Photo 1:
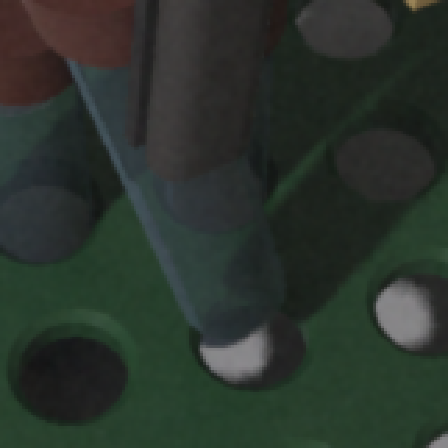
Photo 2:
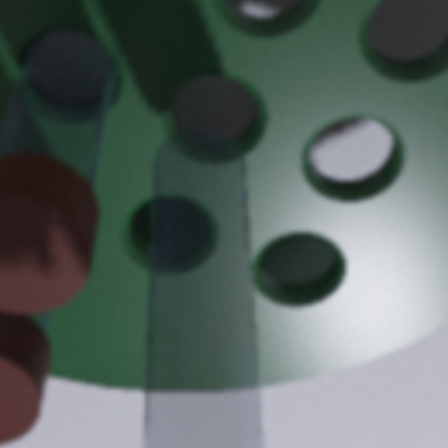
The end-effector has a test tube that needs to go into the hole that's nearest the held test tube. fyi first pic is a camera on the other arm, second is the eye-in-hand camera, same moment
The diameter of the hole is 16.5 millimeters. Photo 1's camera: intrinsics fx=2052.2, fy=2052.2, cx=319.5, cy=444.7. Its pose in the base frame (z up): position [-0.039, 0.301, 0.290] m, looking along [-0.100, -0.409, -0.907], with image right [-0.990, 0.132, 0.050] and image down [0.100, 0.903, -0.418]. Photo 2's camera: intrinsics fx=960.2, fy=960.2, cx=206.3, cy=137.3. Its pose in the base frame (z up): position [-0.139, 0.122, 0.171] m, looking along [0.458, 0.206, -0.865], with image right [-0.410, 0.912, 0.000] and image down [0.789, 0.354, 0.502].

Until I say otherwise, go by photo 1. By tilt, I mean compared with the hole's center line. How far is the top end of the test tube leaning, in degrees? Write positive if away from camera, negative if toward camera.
-7°

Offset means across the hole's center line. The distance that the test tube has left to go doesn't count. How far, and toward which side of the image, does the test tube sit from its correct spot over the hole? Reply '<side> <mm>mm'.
left 3.3mm

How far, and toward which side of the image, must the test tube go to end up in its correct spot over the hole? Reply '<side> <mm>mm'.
right 3.3mm

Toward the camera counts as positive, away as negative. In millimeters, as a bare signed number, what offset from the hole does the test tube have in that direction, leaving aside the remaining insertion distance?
-1.1

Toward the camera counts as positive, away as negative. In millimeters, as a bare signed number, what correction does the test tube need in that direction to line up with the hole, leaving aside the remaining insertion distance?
1.1

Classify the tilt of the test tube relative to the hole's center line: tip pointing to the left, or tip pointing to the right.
right
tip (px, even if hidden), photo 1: (232, 291)
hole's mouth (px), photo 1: (253, 333)
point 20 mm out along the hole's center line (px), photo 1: (256, 267)
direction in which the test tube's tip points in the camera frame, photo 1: [0.11, 0.31, 0.94]
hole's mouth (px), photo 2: (214, 119)
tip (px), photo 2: (199, 160)
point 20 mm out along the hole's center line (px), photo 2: (215, 177)
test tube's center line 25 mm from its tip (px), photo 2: (201, 269)
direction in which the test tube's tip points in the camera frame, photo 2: [-0.01, -0.66, 0.75]
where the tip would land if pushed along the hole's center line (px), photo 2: (200, 129)
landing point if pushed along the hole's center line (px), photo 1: (232, 326)

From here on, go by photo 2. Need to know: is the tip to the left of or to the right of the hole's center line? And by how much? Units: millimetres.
2.7 mm left

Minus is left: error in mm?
-2.7 mm

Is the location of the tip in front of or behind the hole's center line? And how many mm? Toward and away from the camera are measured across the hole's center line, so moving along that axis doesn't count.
2.2 mm behind
